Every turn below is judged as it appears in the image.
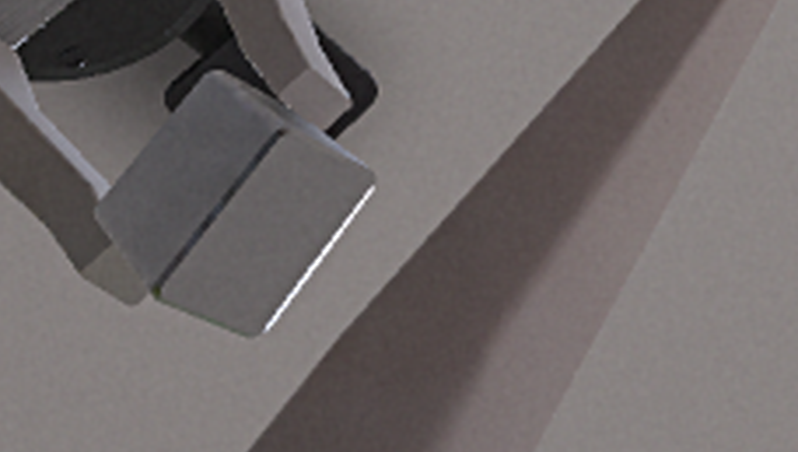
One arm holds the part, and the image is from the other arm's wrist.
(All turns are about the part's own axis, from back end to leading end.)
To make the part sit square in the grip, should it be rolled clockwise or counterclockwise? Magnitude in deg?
9 deg clockwise

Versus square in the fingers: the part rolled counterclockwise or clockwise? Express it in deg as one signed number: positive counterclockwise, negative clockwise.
9
